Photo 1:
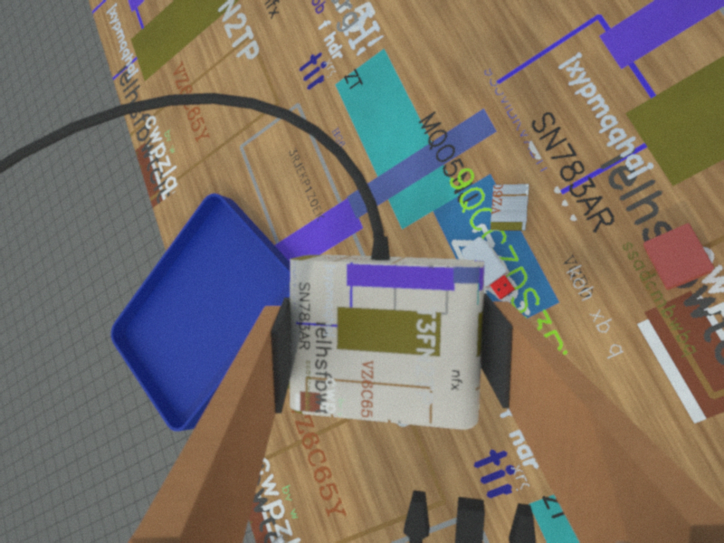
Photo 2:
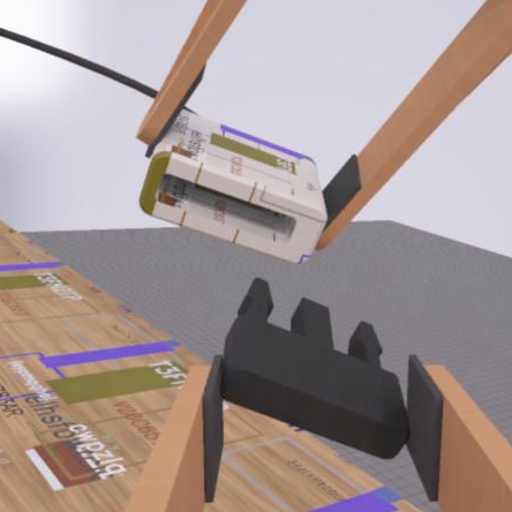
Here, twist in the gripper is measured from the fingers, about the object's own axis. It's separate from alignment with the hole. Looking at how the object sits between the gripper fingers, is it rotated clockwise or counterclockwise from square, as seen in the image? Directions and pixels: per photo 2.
Clockwise
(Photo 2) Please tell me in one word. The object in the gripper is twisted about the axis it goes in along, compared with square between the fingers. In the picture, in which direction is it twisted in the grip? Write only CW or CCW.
CW
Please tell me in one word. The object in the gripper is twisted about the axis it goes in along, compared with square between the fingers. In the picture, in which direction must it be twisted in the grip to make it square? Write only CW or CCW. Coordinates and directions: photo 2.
CCW
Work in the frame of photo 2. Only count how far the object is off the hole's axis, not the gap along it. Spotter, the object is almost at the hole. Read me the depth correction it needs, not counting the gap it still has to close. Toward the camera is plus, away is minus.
+16.7 mm
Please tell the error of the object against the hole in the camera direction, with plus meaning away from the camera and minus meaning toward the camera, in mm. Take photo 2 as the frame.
+16.7 mm
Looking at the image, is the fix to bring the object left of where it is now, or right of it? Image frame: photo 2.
The fix is to bring it left.
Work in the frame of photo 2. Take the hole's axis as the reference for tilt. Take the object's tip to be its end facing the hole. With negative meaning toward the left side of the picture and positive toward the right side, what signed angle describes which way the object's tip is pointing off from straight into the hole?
+2°
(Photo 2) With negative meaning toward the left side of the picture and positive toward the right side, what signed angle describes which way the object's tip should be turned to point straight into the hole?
-2°
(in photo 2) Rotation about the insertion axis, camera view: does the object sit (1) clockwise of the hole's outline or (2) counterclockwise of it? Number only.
1
